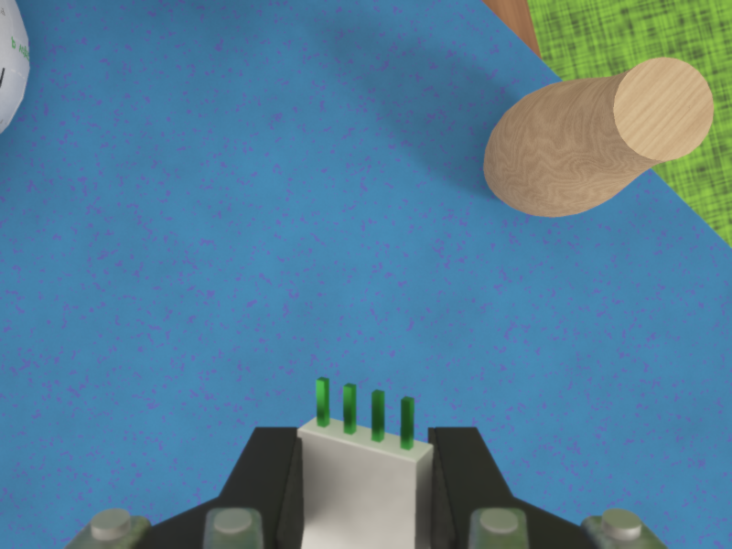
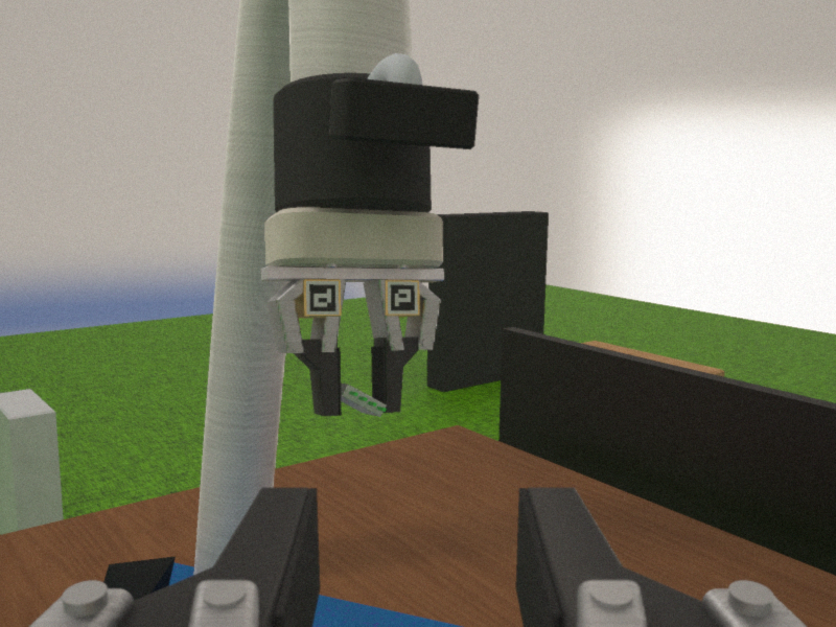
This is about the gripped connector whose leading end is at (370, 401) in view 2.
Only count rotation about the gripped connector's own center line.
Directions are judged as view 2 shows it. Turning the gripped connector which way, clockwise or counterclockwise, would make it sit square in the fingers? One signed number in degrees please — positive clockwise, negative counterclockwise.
-30
